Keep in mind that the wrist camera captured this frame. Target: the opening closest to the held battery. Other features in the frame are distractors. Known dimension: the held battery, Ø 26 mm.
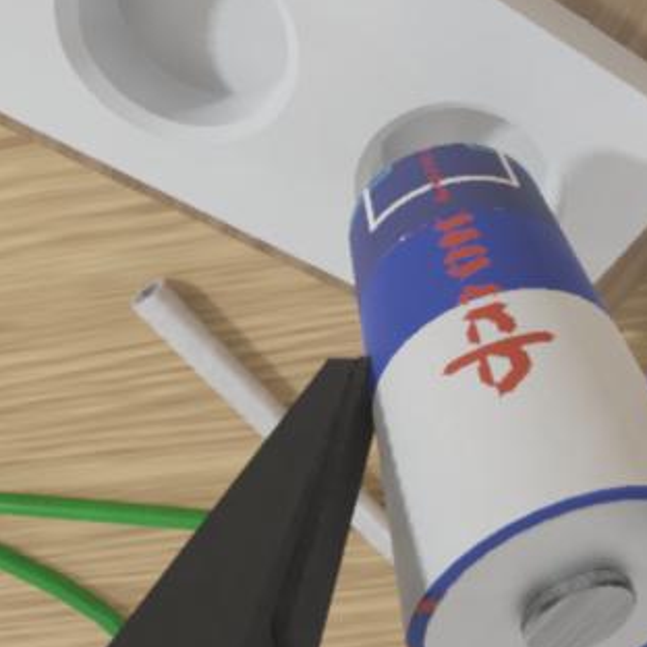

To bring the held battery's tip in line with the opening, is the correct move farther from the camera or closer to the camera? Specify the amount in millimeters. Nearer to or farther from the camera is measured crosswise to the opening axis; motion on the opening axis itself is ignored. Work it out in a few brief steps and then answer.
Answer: Tip at x=448, y=227, opening at x=460, y=197
Gap along the axis ≈ 15.3 mm
Pushed straight in, it lands at x=458, y=168
Its miss has a component of 28.2 px closer to the camera
Scale that way ≈ 5.54 px/mm
Offset = 28.2 / 5.54 = 5.1 mm
So: 5.1 mm farther

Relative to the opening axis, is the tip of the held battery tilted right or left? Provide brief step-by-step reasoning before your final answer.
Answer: Tip at x=448, y=227
50 mm back along its center line: x=576, y=604
If it were straight, that would be at x=385, y=627
The difference has a component of 187.6 px right
At about 13.3 px/mm, that's 187.6 / 13.3 = 14.1 mm
Its back end leans asin(14.1 / 50) = 16° that way, so its tip points left
So: left

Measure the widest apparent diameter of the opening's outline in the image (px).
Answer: 186

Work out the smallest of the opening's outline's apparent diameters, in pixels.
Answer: 154

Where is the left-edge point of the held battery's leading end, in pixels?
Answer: x=348, y=230

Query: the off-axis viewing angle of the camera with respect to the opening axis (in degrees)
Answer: 34

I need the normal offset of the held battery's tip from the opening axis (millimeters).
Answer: 5.2
